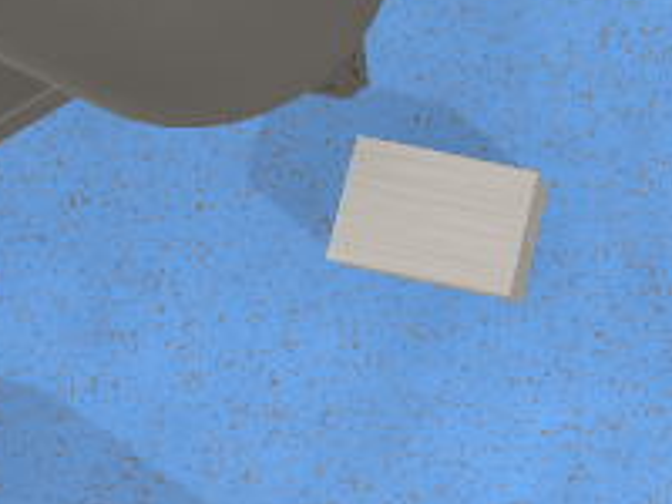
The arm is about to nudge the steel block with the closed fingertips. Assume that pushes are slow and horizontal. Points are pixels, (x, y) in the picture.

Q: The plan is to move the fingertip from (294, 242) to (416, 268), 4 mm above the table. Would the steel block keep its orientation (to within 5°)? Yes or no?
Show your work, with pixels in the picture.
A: In the picture, it goes mostly right.
The center of mass is at (442, 221). Projected to the push's height, it's at (447, 226).
The push's line passes below the center of mass.
Pushing right, below the center of mass, turns it counterclockwise.
Answer: No
